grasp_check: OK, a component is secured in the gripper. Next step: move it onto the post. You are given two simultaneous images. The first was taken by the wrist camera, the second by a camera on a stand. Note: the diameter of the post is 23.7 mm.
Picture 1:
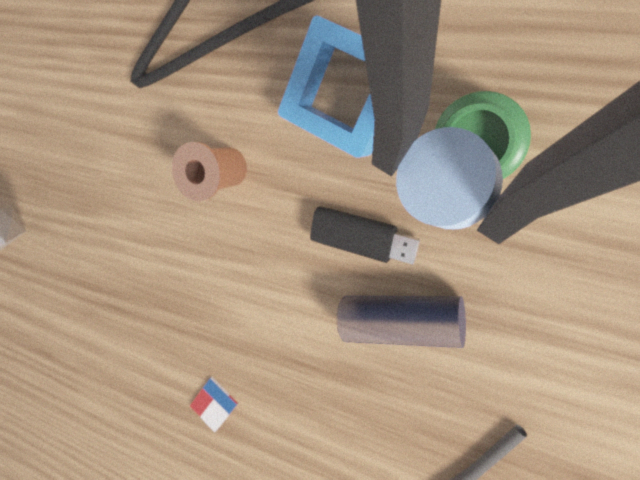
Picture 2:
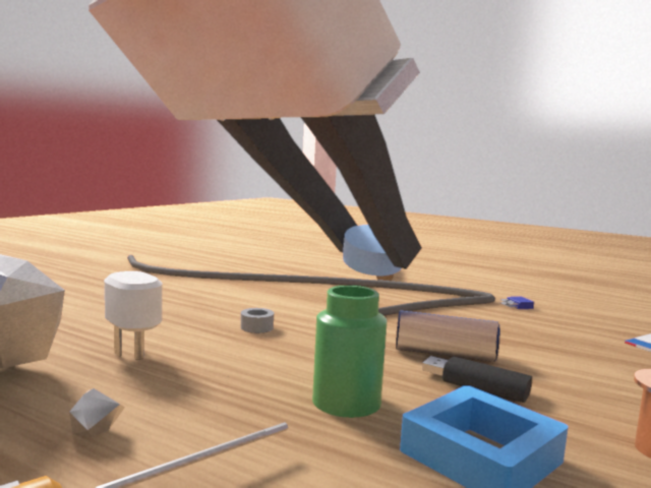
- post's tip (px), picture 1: (476, 140)
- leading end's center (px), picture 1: (453, 183)
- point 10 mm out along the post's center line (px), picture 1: (473, 141)
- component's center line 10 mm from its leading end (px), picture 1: (445, 177)
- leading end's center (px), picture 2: (372, 260)
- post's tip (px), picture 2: (353, 291)
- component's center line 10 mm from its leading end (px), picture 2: (375, 241)
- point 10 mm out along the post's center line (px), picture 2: (354, 269)
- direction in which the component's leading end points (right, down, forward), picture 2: [-0.08, 0.89, 0.46]
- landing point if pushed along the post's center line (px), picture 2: (371, 287)
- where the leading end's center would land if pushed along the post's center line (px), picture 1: (459, 178)
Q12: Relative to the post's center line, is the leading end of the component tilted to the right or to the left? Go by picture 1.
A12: right
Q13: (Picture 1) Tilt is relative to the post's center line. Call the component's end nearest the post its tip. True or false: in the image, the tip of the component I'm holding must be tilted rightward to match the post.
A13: False
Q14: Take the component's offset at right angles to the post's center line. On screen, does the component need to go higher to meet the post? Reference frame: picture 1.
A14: Yes
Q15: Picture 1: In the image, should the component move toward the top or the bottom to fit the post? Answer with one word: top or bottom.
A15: top
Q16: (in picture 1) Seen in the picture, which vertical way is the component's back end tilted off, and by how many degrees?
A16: Up, 16°
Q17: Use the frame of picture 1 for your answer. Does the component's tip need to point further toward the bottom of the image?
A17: No
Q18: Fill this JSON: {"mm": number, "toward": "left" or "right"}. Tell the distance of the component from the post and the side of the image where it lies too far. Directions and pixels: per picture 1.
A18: {"mm": 4.5, "toward": "left"}
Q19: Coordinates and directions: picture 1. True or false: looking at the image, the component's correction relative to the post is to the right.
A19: True
